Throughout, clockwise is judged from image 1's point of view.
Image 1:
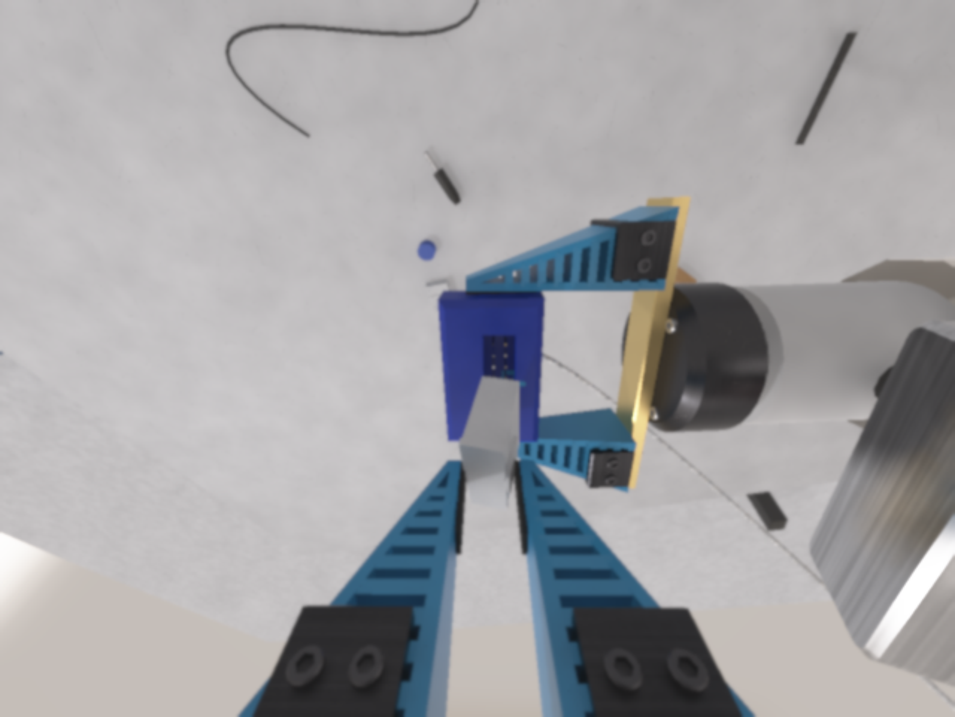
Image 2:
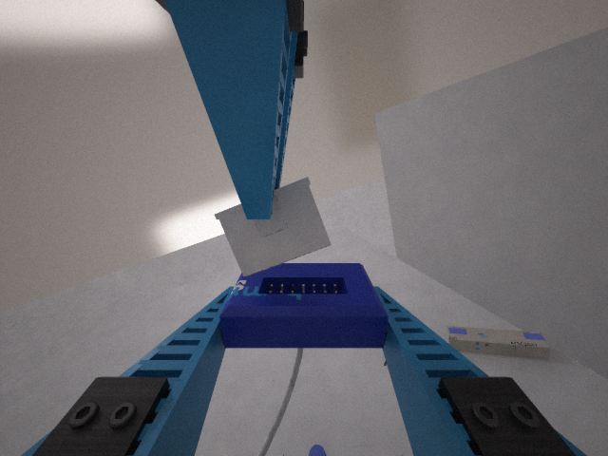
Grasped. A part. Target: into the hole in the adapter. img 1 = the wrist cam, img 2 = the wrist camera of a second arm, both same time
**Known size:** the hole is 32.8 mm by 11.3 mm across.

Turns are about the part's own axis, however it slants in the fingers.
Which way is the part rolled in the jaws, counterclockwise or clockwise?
counterclockwise
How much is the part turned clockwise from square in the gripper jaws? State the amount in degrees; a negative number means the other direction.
-2.9
